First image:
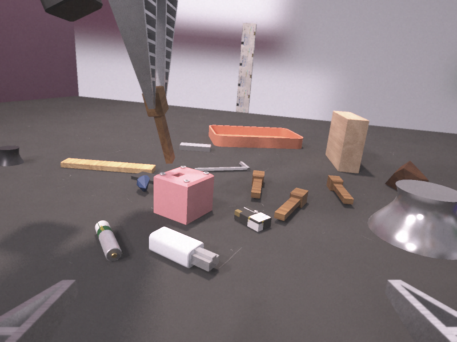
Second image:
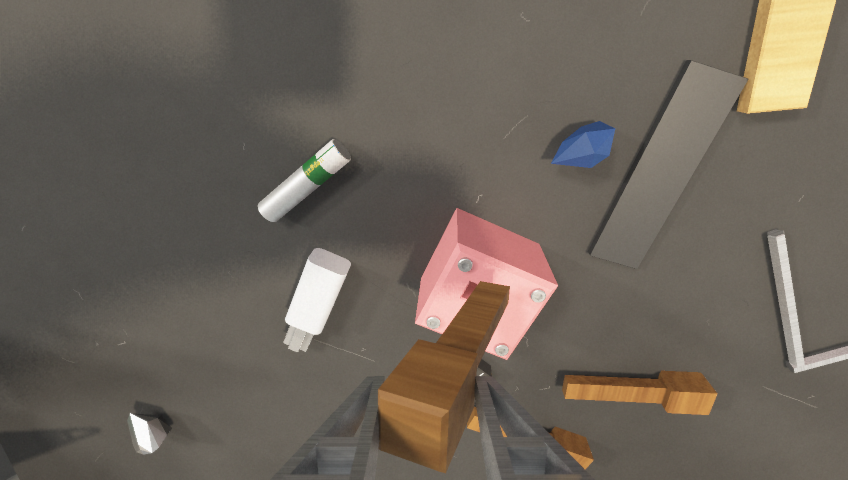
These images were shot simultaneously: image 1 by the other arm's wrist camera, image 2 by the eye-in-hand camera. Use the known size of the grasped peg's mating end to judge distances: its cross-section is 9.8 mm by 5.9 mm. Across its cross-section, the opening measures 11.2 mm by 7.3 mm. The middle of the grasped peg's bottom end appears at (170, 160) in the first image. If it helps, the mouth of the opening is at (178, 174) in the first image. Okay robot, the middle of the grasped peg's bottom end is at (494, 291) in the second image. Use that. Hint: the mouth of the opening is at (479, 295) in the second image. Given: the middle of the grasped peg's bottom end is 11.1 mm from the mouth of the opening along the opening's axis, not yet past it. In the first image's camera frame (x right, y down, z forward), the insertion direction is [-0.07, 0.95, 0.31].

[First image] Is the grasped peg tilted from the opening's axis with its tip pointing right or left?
right
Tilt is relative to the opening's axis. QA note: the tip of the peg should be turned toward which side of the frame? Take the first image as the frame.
Left
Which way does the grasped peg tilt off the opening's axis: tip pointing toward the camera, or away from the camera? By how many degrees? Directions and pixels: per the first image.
away, 16 degrees
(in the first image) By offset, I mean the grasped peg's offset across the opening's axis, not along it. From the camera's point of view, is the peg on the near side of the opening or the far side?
The far side.
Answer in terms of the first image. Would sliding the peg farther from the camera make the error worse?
Yes
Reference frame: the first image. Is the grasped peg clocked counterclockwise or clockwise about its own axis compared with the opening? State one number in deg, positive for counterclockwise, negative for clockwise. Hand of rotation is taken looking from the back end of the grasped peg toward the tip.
+24
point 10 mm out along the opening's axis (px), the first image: (178, 163)
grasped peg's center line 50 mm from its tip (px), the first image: (157, 109)
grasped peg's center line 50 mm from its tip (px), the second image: (442, 379)
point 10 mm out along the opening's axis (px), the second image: (481, 311)
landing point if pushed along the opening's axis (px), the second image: (491, 275)
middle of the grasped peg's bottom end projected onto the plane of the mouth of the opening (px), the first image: (170, 172)
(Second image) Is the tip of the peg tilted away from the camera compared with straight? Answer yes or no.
yes
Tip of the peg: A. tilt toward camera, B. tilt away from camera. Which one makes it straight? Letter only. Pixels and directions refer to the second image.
A
